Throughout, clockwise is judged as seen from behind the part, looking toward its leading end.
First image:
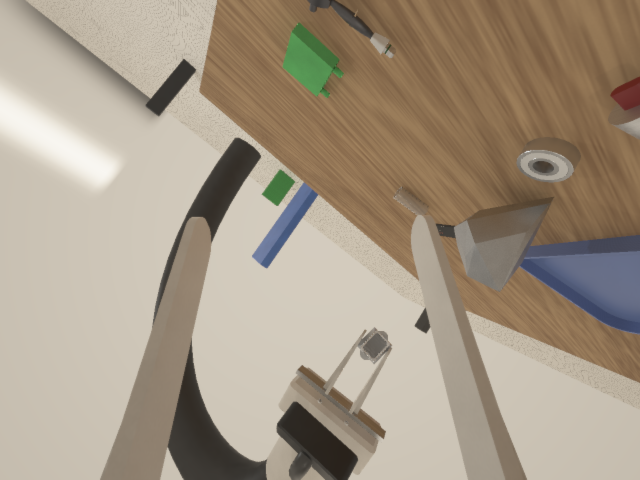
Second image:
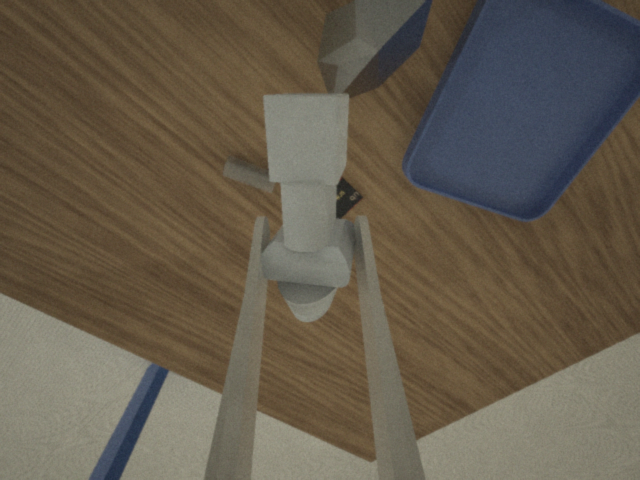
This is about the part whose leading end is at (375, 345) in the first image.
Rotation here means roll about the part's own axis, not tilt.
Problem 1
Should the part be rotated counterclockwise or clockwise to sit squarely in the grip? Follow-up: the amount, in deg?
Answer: Clockwise, 11.9°
